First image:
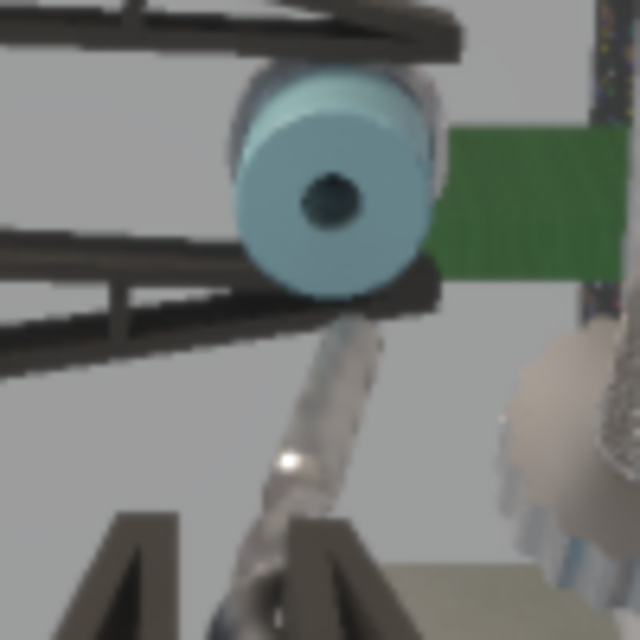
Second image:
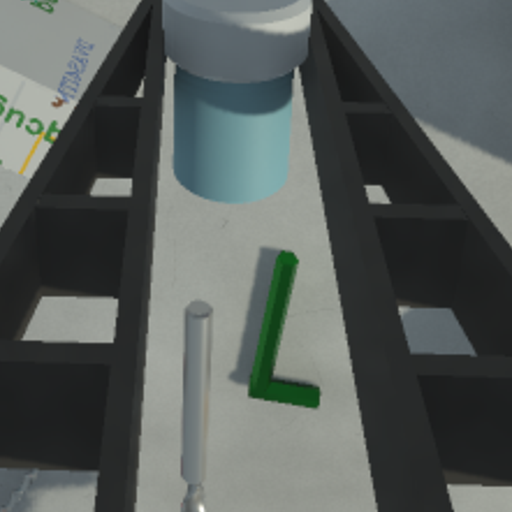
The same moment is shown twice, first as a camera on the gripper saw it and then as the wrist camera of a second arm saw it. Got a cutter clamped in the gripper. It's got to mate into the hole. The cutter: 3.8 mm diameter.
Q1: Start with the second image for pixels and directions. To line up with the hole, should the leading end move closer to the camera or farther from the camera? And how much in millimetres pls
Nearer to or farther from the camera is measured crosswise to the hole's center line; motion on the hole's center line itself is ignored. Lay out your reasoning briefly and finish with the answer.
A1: The second image: leading end at (198, 307), hole at (230, 171)
The first image: leading end at (353, 342), hole at (332, 203)
Let g be the gap along the axis, d the offset away from the second image's camera, and s the offset to the right in the second image
s ≈ -3.5 mm
In the second image it looks 17.9 mm out along the axis: 0.84 g - 0.55 d - 0.01 s = 17.9
In the first image it looks 2.2 mm across the axis (right is positive): 1.0 d - 0.06 s = 2.2
Solving: g = 22.6 mm, d = 2.0 mm
So: Closer, 2.0 mm
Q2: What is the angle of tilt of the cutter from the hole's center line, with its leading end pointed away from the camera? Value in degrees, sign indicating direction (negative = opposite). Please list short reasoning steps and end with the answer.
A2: Leading end at (198, 307)
30 mm back along its center line: (193, 491)
If it were straight, that would be at (194, 476)
The difference has a component of 15.5 px closer to the camera
At about 6.32 px/mm, that's 15.5 / 6.32 = 2.5 mm
Its tail end leans asin(2.5 / 30) = 5° that way, so its leading end points farther from the camera
So: 5
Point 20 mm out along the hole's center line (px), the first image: (324, 277)
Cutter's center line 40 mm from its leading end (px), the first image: (269, 584)
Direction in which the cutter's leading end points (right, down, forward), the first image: [0.21, -0.27, 0.94]
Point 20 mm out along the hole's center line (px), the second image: (225, 303)
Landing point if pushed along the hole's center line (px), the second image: (202, 161)
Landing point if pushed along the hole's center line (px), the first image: (358, 251)
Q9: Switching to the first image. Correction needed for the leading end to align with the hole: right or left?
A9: Left
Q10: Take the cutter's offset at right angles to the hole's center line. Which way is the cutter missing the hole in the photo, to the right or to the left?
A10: It's missing it to the right.
